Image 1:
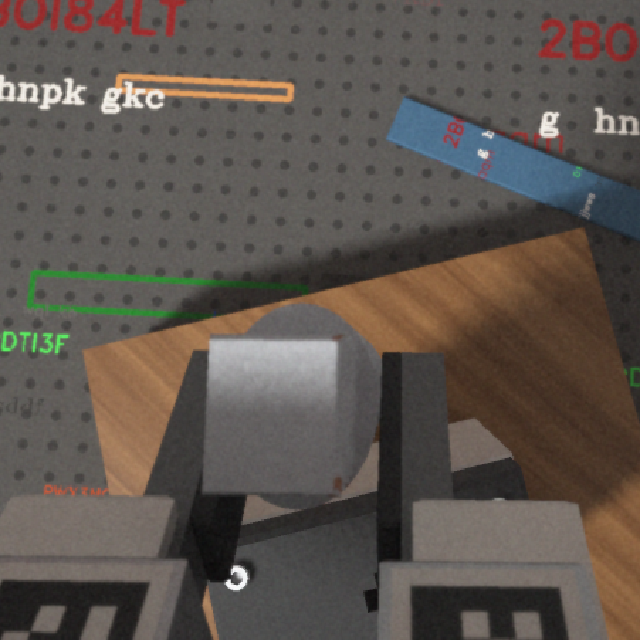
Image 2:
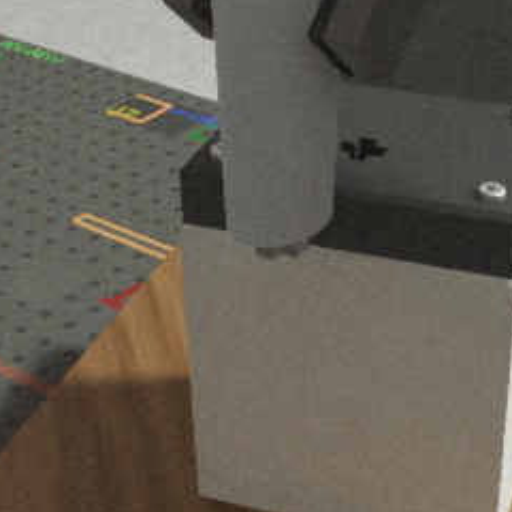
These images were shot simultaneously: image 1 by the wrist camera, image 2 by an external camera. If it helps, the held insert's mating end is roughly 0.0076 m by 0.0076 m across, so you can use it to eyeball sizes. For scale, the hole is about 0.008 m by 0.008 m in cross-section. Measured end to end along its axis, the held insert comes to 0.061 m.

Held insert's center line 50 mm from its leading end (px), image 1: (295, 405)
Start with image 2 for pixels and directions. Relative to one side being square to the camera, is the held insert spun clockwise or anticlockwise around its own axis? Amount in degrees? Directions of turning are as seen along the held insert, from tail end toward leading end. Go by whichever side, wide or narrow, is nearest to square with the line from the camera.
Clockwise, 35°
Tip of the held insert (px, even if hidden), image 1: (348, 384)
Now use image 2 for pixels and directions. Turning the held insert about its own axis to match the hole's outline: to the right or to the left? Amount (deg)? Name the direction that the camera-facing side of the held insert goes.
Right, 14°
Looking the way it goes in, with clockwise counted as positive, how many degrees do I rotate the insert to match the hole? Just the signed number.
-14
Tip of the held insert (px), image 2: (280, 245)
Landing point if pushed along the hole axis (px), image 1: (349, 384)
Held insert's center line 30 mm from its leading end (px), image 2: (279, 49)
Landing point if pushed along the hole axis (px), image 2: (280, 253)
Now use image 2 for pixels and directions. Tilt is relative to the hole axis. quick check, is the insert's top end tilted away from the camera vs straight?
no
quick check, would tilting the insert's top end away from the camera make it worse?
no
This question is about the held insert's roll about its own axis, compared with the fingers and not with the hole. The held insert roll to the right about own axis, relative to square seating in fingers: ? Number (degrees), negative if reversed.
0
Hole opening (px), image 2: (361, 148)
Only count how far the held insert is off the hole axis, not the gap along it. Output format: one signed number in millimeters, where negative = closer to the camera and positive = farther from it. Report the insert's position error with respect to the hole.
-32.4
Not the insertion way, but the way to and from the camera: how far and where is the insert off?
32.4 mm too close to the camera
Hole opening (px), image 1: (390, 595)
